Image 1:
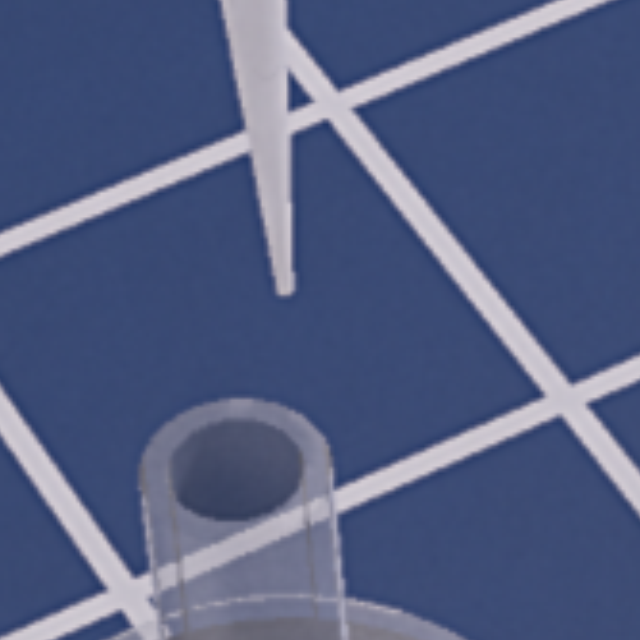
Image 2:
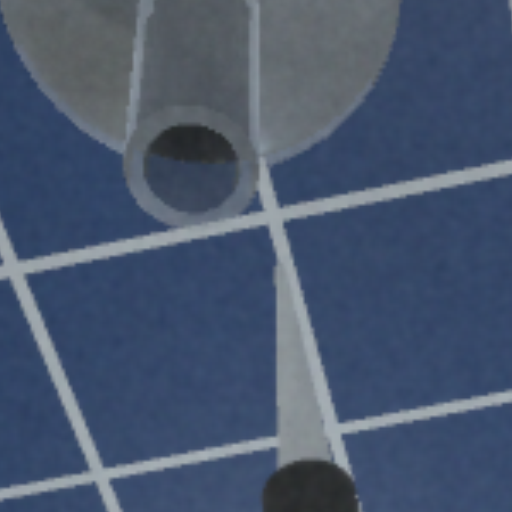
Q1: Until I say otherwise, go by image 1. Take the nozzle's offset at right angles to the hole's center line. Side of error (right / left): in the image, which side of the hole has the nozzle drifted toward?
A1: Right

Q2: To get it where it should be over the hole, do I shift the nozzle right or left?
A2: left

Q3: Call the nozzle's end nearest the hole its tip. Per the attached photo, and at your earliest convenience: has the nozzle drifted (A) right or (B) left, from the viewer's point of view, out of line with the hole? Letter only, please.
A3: A

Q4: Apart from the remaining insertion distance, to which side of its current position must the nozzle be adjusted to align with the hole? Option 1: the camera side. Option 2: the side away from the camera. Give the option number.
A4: 1

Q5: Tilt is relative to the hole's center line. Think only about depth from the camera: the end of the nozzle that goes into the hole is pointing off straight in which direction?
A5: Toward the camera

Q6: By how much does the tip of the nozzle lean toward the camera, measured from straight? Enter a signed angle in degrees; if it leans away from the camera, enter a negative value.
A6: 3°

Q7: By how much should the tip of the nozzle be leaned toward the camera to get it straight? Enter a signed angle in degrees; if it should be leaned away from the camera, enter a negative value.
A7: -3°
